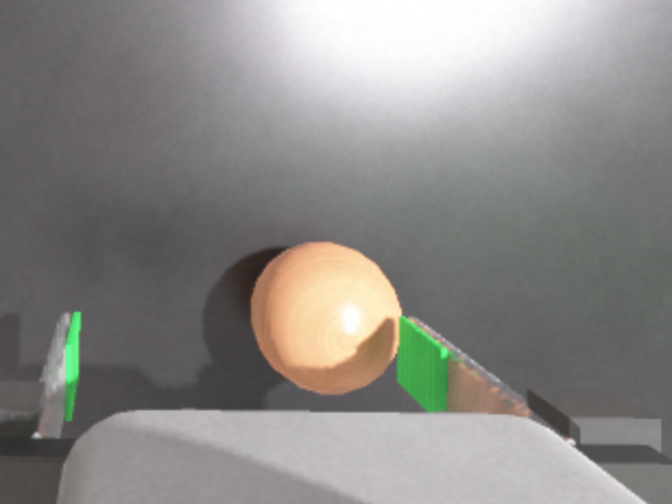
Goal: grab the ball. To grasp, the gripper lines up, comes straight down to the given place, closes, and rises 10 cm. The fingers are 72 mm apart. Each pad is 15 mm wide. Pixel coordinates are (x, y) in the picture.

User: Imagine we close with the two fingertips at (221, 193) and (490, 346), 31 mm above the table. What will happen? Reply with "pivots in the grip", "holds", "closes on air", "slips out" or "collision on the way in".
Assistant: slips out
